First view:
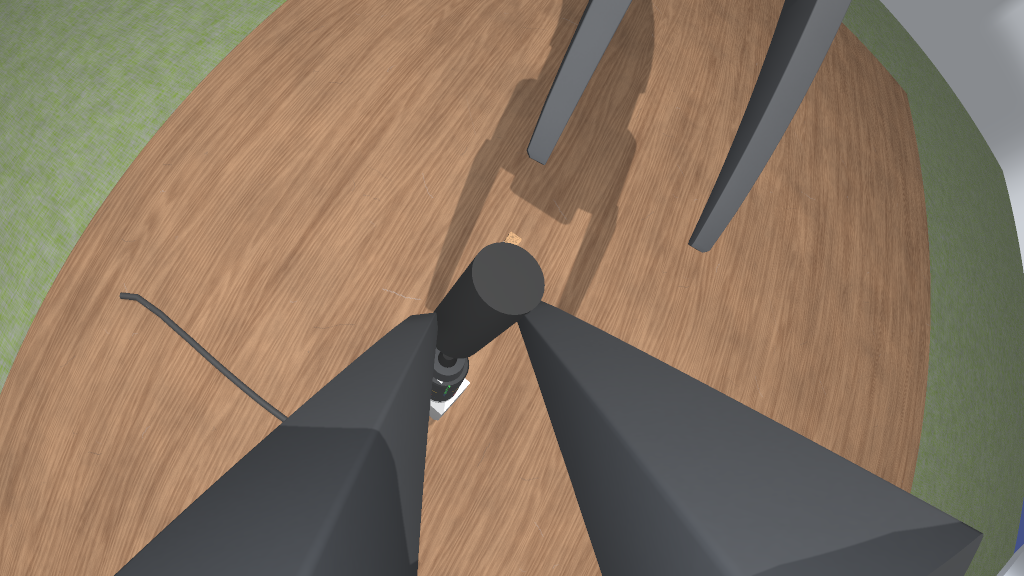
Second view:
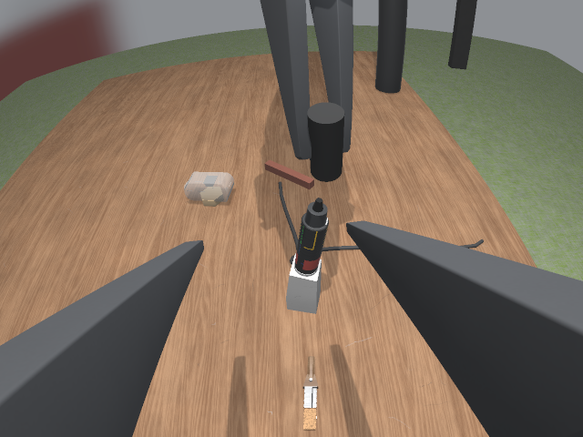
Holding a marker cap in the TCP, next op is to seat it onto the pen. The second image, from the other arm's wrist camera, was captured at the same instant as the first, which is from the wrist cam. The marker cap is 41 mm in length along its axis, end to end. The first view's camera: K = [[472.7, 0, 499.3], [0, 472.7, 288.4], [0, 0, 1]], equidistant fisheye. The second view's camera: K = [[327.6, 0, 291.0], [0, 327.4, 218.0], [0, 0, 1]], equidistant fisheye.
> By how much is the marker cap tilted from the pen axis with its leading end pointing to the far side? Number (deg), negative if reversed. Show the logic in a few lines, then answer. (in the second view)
If it were straight, the marker cap would be seen about 53° from end-on
It's seen about 44° from end-on
Its back end leans 53 - 44 = 9° to the near side, so its leading end points to the far side
Answer: +9
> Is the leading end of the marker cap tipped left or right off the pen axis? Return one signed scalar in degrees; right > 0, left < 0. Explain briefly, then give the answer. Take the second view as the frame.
Leading end at [326, 170]
30 mm back along its center line: [326, 130]
If it were straight, that would be at [334, 125]
The difference has a component of 7.7 px left
At about 1.94 px/mm, that's 7.7 / 1.94 = 4.0 mm
Its back end leans asin(4.0 / 30) = 8° that way, so its leading end points right
Answer: +8
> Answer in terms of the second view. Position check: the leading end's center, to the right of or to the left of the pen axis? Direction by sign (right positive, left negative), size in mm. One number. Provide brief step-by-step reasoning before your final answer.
Leading end at [326, 170], pen at [319, 200]
Gap along the axis ≈ 25.5 mm
Pushed straight on, it lands at [319, 202]
Its miss has a component of 1.1 px right
Scale that way ≈ 1.59 px/mm
Offset = 1.1 / 1.59 = 0.7 mm
Answer: +0.7
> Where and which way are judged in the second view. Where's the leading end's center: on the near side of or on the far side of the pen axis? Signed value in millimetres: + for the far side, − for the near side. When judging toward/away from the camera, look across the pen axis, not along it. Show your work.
The second view: leading end at [326, 170], pen at [319, 200]
The first view: leading end at [457, 330], pen at [448, 354]
Let g be the gap along the axis, d the offset away from the second view's camera, and s the offset to the right in the second view
s ≈ 0.7 mm
In the second view it looks 17.5 mm out along the axis: 0.74 g + 0.67 d = 17.5
In the first view it looks 7.8 mm out along the axis: 0.22 g - 0.9 d + 0.38 s = 7.8
Solving: g = 25.6 mm, d = -2.1 mm
Answer: -2.1
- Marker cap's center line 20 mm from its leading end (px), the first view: [478, 308]
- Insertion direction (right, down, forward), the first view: [-0.17, 0.34, 0.92]
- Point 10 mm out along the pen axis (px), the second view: [321, 188]
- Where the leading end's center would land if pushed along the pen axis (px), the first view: [451, 348]
